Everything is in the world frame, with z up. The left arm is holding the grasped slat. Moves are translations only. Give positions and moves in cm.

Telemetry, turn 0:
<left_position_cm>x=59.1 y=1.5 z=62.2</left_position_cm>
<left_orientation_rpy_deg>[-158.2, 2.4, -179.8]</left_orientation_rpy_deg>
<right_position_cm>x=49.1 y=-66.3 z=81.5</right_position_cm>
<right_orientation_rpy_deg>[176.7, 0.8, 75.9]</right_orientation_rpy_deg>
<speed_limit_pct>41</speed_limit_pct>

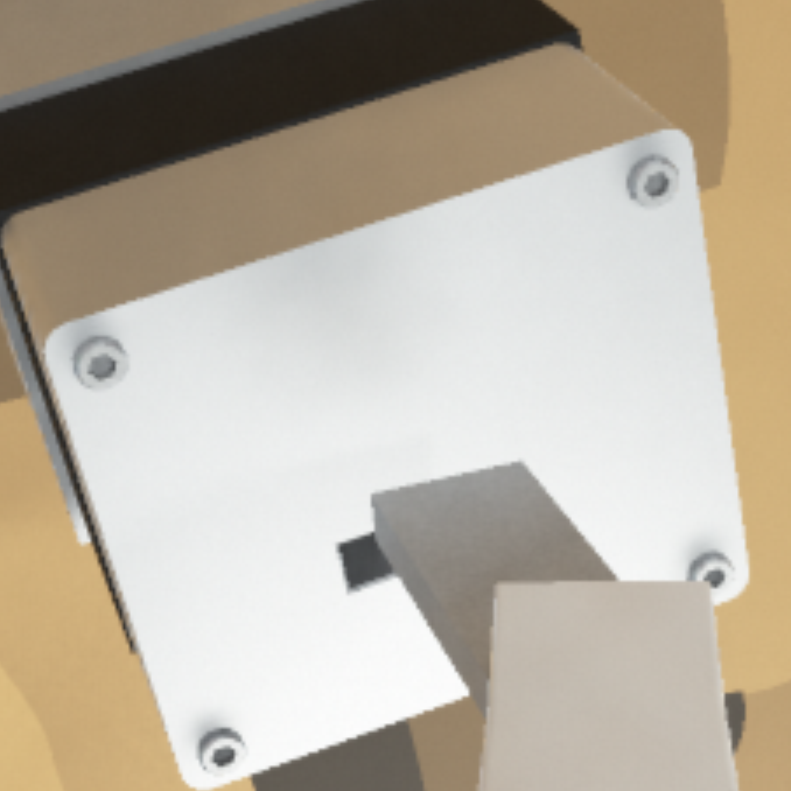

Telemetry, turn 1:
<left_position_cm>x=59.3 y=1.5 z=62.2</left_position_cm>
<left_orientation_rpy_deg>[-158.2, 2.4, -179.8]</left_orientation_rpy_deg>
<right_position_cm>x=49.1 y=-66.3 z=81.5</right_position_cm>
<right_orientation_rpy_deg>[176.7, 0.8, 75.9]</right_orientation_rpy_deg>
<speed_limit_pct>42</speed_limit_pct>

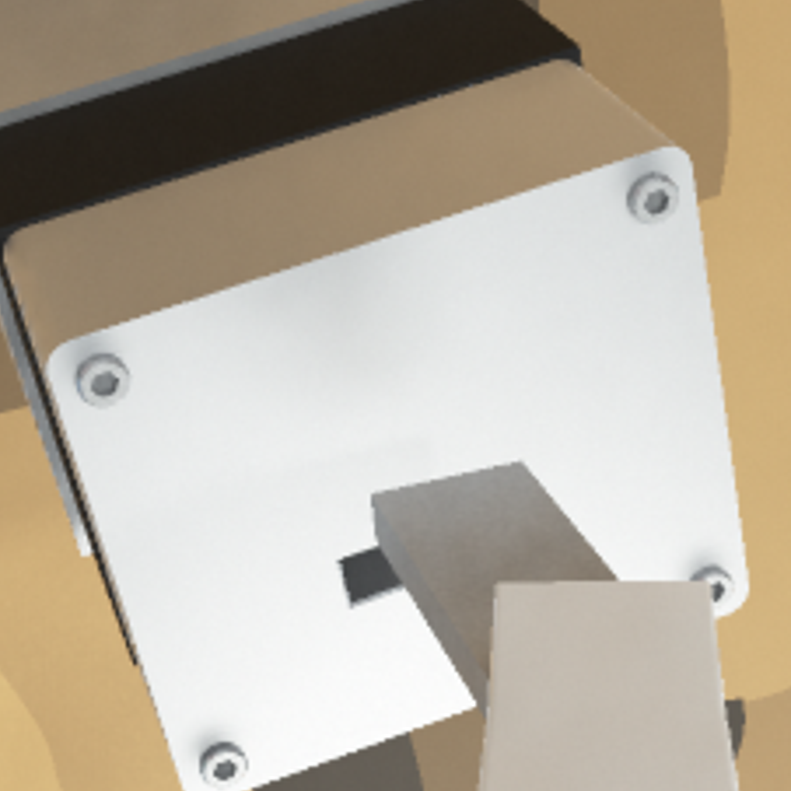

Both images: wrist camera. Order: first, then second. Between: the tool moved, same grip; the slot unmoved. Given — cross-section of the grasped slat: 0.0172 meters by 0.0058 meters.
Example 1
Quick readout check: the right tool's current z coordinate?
81.5

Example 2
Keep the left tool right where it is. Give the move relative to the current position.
x=0.0 y=0.0 z=0.0
